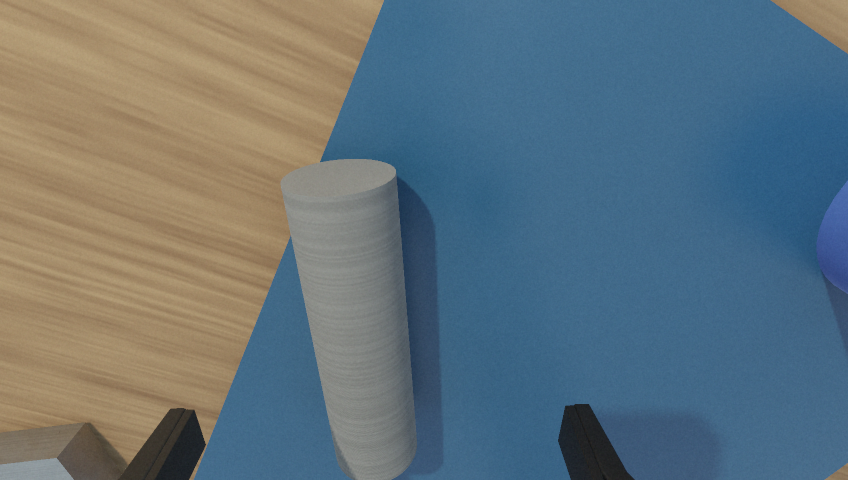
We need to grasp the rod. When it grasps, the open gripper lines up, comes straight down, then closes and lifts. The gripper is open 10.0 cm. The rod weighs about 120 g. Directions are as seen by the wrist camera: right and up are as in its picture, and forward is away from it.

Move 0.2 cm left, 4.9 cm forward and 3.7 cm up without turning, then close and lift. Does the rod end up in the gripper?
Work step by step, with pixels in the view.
Open fingertips: (260, 277) and (516, 275)
Their height above the table: 0.6 cm
Way in: clear.
The fingers overlap it by 3.0 cm from their tips.
Width at the pads: 3.6 cm
Once gripped, the pads press on it head-on.
Weight: about 120 g
Center of mass: (361, 333), 1.8 cm horizontally from the middle of where it's gripped
The pads can hold that.
Answer: Yes

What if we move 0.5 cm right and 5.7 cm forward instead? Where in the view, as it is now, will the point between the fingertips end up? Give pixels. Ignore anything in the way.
(408, 365)

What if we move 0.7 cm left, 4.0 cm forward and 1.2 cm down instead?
(374, 410)

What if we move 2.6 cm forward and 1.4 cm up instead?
(389, 351)

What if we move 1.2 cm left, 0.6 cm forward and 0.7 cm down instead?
(342, 439)
